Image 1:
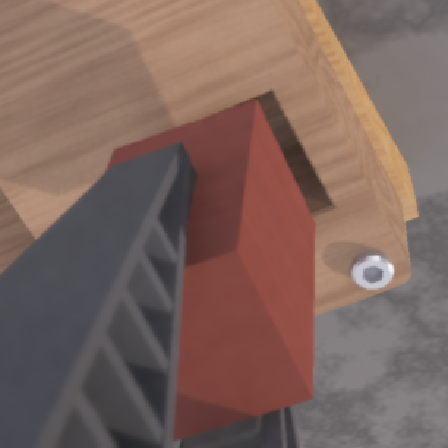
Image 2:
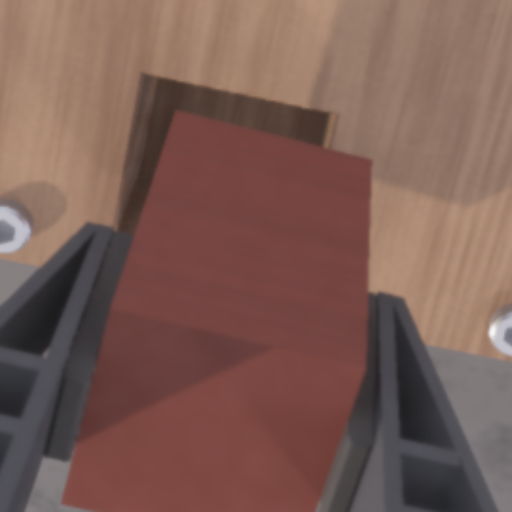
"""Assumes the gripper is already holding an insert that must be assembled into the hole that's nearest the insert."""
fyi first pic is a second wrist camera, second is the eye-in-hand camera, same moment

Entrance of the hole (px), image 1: (236, 177)
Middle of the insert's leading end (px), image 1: (216, 186)
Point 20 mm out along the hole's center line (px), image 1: (224, 265)
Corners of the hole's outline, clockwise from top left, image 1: (137, 146), (270, 91), (333, 206), (204, 256)
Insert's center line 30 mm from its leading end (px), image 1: (188, 340)
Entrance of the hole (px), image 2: (222, 177)
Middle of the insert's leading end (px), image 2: (250, 217)
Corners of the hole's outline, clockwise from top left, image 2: (143, 75), (335, 115), (297, 274), (114, 236)
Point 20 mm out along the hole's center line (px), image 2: (194, 287)
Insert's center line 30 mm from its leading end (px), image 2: (213, 417)
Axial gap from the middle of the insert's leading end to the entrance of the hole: 7 mm
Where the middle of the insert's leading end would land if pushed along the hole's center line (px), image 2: (258, 180)
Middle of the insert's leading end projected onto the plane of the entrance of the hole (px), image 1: (220, 157)
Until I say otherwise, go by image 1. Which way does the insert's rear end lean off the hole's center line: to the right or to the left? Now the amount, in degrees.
0°
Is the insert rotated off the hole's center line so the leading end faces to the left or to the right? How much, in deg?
0°
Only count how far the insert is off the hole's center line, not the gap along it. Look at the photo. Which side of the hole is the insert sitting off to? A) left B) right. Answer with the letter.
A
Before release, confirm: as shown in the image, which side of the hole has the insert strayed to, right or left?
Left
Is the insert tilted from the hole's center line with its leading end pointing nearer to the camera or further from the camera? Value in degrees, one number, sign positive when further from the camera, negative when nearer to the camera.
1
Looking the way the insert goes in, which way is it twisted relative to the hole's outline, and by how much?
Clockwise, 3°
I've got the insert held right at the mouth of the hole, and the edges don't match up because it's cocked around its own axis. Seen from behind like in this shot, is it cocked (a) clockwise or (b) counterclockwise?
a
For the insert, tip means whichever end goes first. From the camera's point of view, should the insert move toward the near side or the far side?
Toward the far side.
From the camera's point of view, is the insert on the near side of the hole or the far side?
The near side.
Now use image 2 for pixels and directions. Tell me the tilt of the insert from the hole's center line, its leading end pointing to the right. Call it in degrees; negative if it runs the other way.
-1
